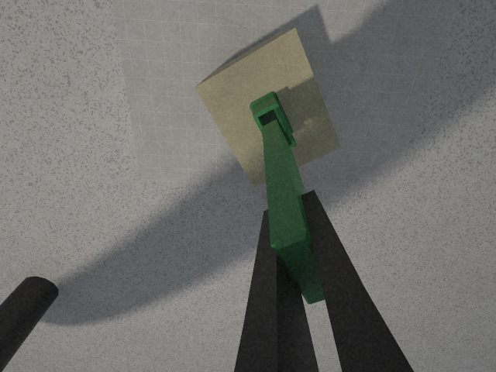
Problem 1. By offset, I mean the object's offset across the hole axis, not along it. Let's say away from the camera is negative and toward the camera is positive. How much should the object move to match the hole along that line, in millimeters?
-2 mm
